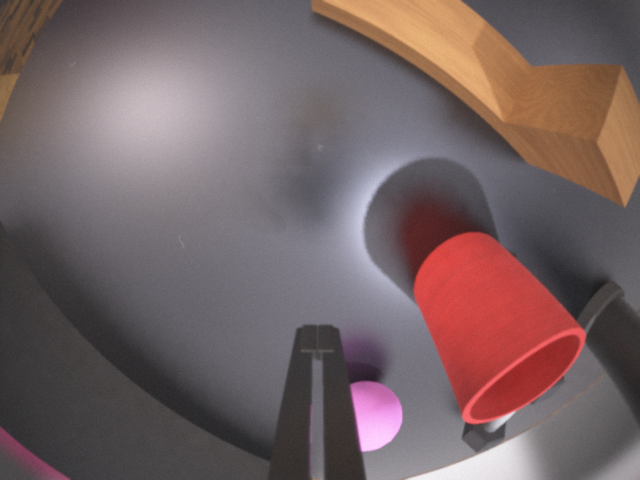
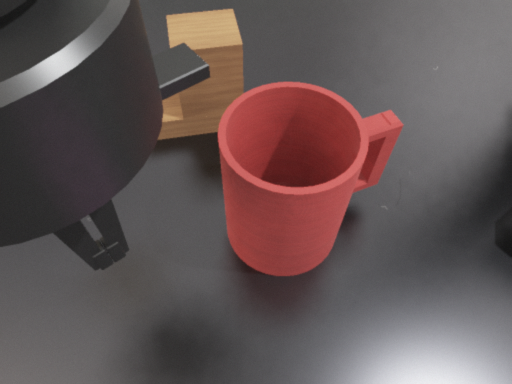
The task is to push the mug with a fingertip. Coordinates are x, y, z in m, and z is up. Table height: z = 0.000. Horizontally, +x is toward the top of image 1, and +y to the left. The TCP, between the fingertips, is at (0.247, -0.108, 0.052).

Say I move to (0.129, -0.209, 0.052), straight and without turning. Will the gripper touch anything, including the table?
No
